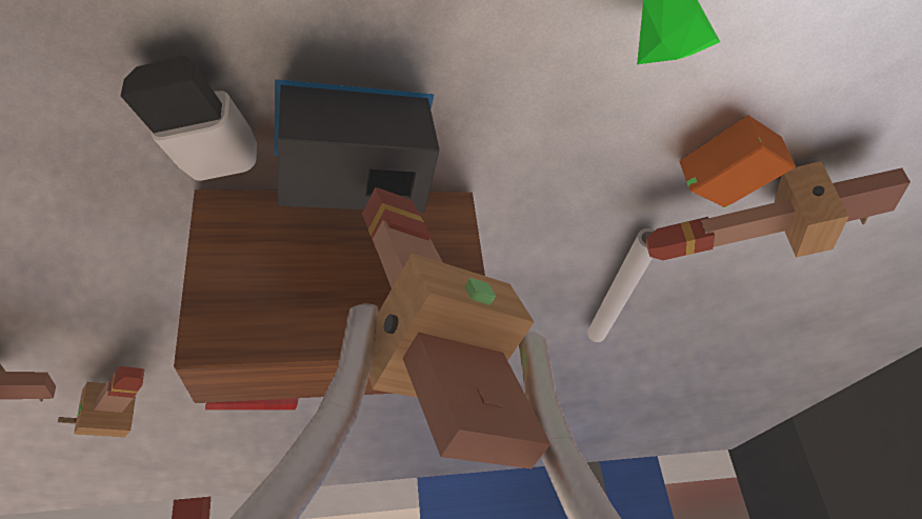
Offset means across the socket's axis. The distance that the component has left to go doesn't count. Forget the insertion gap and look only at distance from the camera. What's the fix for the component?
Move it toward the camera.

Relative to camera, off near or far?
Far

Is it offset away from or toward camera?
Away

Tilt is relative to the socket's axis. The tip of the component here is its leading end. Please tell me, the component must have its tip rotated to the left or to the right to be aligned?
To the right.

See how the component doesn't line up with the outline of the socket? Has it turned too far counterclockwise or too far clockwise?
clockwise

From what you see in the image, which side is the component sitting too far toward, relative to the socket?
The left

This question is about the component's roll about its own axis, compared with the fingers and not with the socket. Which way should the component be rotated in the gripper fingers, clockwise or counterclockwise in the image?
Counterclockwise

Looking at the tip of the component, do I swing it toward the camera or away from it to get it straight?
Toward

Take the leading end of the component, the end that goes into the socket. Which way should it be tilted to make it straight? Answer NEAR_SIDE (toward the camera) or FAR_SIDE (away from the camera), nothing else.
NEAR_SIDE
